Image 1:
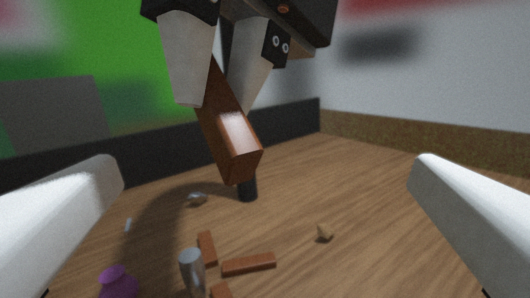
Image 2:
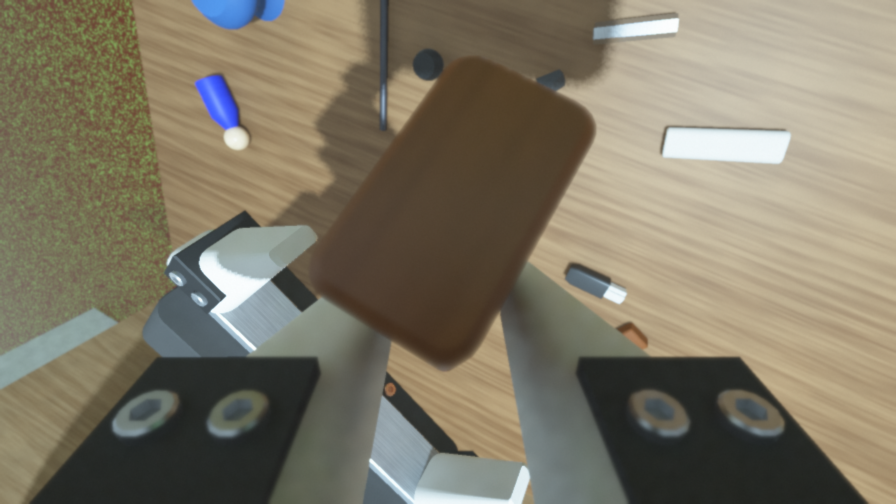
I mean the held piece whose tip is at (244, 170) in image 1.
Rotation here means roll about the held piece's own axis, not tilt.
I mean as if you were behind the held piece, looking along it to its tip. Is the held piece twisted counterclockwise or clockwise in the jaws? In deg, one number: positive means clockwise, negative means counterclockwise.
31
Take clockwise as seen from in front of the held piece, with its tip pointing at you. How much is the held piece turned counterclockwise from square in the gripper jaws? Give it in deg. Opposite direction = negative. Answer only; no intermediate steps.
31
